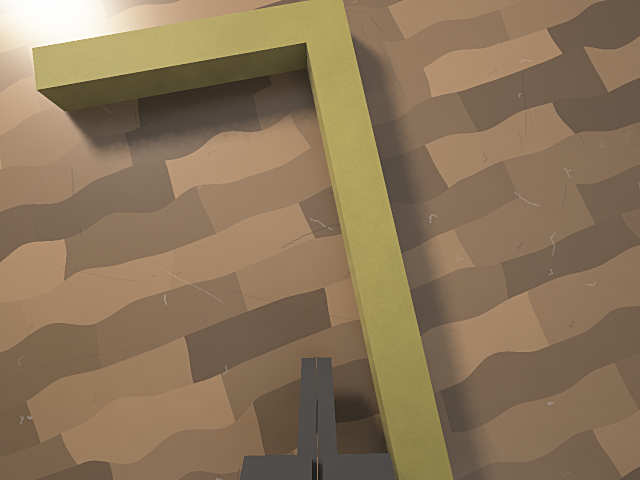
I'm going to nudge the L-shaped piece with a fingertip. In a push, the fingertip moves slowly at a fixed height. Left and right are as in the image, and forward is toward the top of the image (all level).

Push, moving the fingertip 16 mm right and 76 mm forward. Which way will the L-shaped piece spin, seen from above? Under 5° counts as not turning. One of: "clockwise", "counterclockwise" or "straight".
counterclockwise

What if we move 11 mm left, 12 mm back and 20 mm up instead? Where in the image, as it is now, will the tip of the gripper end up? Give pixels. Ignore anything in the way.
(275, 447)
